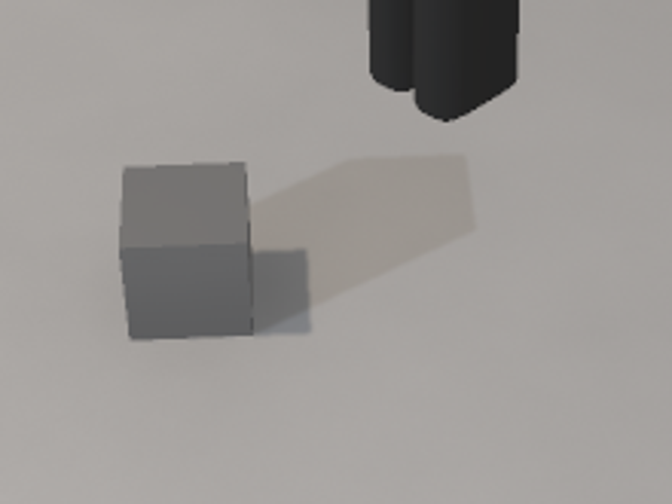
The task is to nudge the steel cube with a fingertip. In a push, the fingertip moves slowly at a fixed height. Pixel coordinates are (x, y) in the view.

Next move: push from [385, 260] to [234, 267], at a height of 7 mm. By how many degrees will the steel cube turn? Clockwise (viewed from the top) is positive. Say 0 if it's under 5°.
0
